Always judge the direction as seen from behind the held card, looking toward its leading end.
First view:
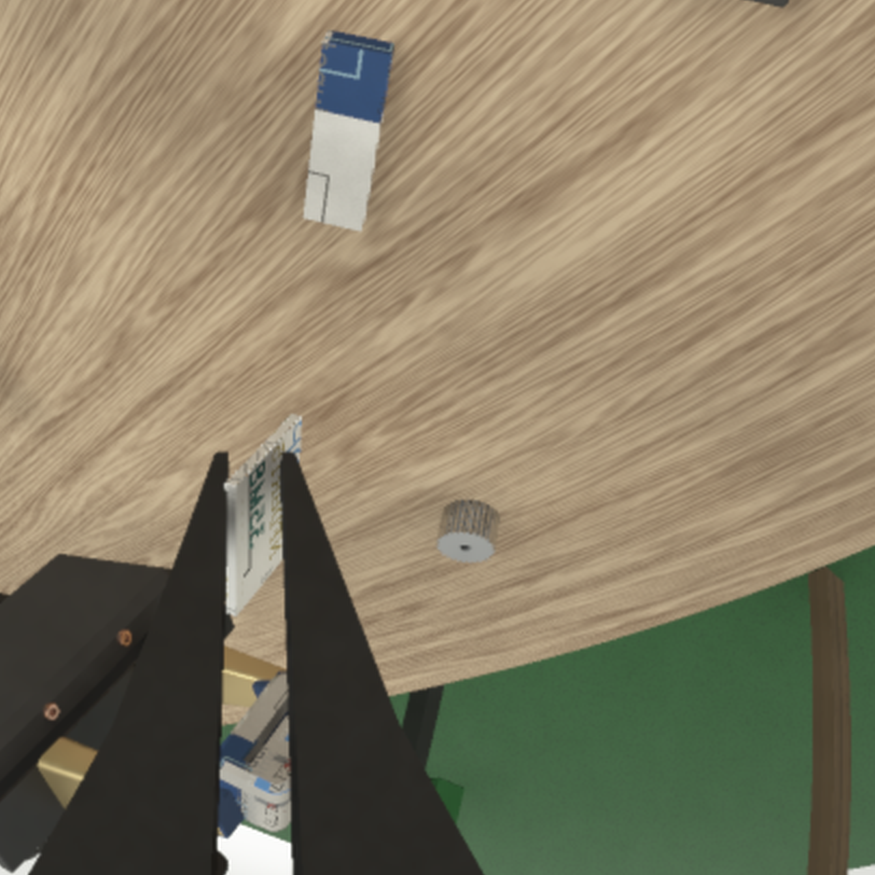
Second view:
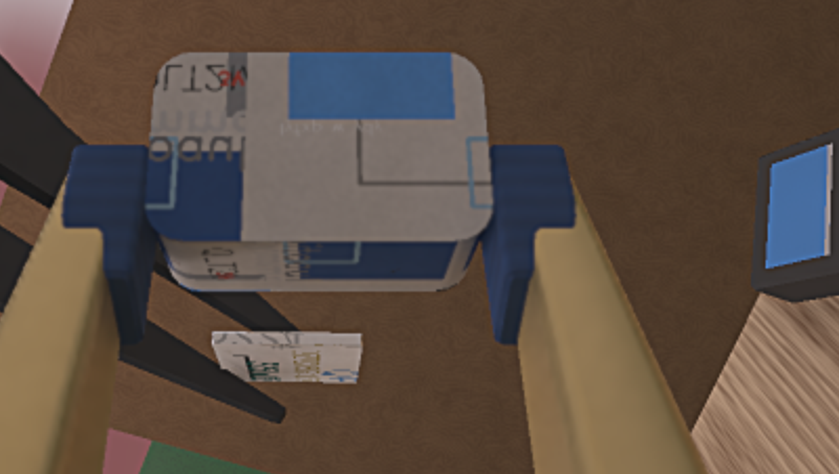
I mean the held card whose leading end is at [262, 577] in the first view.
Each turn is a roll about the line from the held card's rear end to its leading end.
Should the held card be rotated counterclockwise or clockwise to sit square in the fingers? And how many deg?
counterclockwise, 30°

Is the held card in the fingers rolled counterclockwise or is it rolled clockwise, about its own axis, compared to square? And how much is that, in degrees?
clockwise, 30°
